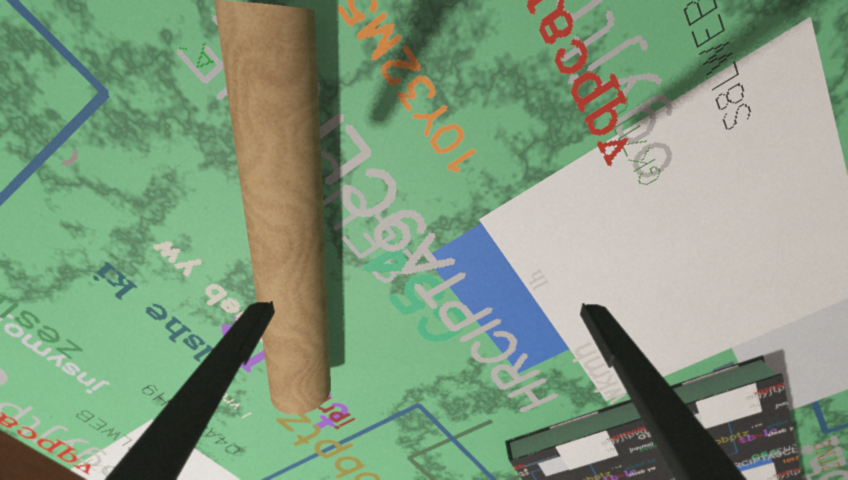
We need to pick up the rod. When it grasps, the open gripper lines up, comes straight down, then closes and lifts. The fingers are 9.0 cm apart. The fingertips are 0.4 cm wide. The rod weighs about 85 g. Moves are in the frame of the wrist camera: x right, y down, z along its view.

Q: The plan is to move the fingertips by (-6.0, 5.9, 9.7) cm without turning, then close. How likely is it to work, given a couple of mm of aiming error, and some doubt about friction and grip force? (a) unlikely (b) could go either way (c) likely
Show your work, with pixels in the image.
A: Open fingertips: (230, 386) and (397, 388)
Their height above the table: 1.7 cm
Way in: clear.
The fingers overlap it by 1.5 cm from their tips.
Width at the pads: 3.0 cm
Once gripped, the pads press on it about 5° from head-on.
Weight: about 85 g
Center of mass: (288, 243), 8.7 cm horizontally from the middle of where it's gripped
The pads can hold that.
Answer: c

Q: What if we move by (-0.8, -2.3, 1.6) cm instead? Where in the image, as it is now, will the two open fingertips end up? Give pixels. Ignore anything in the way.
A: (267, 231) and (536, 232)

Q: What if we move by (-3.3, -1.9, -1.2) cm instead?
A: (129, 242) and (471, 244)
